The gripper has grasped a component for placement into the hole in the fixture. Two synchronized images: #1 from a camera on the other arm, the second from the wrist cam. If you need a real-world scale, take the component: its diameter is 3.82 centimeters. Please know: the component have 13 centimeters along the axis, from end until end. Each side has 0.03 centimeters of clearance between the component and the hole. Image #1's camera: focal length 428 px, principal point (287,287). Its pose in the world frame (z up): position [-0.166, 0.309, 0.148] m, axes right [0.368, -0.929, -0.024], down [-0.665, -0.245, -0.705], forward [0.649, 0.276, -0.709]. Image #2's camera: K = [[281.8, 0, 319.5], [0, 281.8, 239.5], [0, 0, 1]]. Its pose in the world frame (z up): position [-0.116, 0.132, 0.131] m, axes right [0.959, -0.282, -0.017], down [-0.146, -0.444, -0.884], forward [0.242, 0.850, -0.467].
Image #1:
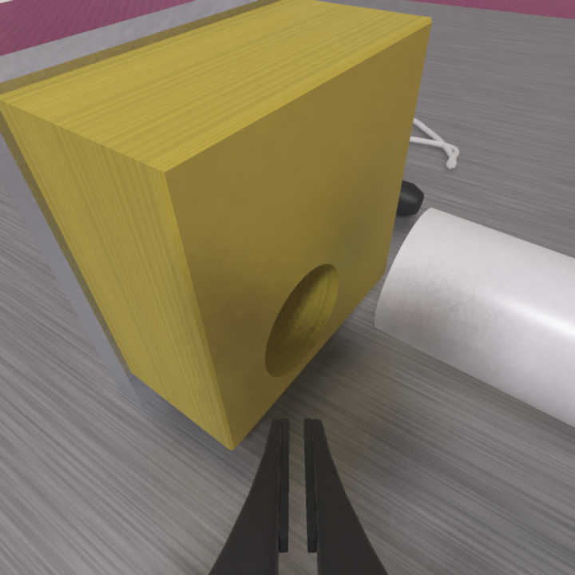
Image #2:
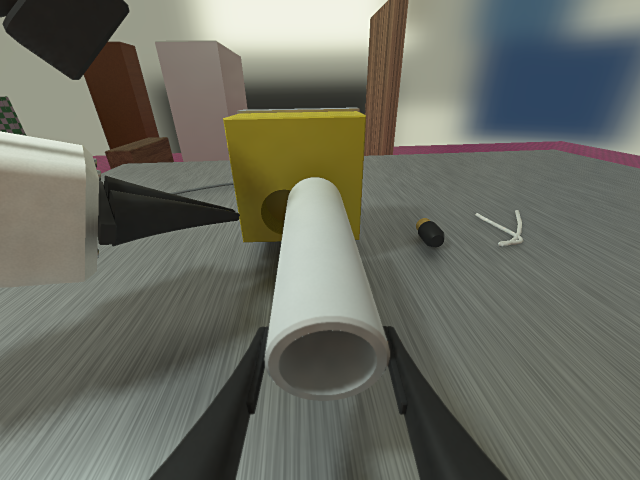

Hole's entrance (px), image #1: (304,321)
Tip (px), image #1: (405,269)
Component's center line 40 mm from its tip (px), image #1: (550,331)
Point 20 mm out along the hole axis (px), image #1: (361,352)
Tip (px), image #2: (314,204)
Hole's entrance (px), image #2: (285,213)
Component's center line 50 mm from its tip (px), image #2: (317,238)
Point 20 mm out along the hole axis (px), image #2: (283,223)
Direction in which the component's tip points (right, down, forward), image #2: [-0.05, -0.49, 0.87]
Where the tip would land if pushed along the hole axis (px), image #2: (314,194)
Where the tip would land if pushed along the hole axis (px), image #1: (348,245)
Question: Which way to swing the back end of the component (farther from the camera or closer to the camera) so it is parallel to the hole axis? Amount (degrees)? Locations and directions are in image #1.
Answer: Closer, 2°
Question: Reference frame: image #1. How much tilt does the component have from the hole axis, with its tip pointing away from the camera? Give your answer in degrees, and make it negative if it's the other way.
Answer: -2
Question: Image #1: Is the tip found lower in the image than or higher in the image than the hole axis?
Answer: Higher
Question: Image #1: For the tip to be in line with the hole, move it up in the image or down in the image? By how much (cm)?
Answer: Down, 2.73 cm
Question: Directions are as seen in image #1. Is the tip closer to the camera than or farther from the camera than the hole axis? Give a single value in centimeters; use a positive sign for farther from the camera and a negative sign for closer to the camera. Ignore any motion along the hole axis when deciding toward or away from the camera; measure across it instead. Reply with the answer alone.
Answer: 0.43
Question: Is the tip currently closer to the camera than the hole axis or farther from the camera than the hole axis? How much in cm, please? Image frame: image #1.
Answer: Farther, 0.43 cm
